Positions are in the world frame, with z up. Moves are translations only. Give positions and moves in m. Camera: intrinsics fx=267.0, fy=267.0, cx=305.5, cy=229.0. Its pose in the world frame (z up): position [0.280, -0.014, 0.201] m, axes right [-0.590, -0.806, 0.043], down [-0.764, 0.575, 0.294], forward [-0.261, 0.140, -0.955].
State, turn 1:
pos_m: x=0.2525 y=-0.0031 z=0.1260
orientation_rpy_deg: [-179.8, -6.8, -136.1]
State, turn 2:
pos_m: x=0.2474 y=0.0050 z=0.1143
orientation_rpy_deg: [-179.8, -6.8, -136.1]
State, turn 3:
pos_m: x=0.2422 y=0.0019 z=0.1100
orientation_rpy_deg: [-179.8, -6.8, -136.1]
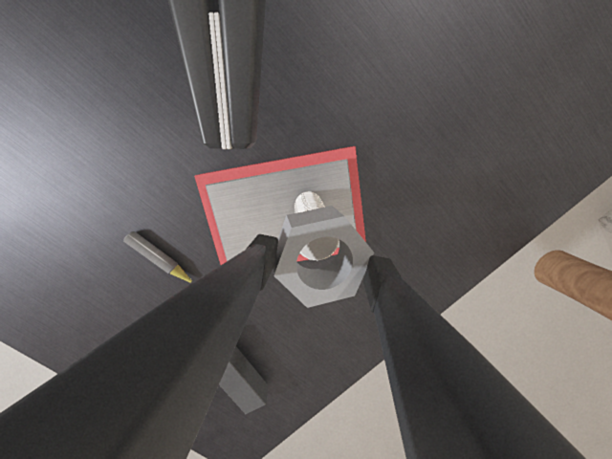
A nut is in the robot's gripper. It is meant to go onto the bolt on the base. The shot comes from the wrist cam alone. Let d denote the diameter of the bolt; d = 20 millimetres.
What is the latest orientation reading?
[-179.8, -6.8, -136.1]
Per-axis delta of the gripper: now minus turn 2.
x=-0.0052 y=-0.0031 z=-0.0043
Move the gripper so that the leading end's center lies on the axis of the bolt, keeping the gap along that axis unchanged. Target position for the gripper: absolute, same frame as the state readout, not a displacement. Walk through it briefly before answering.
Now at x=0.2422 y=0.0019 z=0.1100
Move by x=-0.0006 y=-0.0013 z=0.0000
x: 0.2422 - 0.0006 = 0.2416
y: 0.0019 - 0.0013 = 0.0006
z: 0.1100 + 0.0000 = 0.1100
Answer: x=0.2416 y=0.0006 z=0.1100
